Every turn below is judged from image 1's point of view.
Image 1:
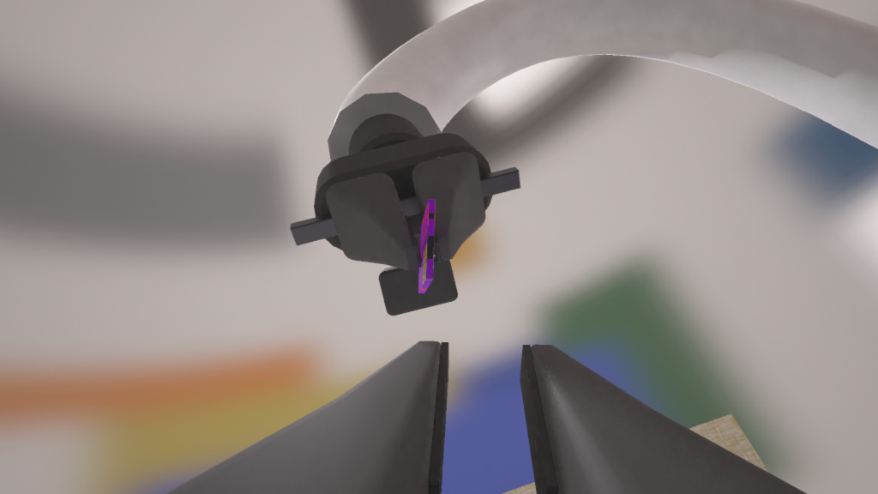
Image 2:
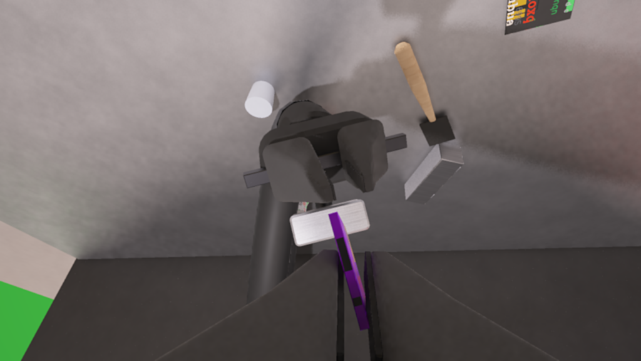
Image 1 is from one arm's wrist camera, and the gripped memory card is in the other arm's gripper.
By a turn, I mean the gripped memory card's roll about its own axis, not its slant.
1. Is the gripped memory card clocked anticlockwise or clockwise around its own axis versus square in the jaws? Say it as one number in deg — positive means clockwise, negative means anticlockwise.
17.1
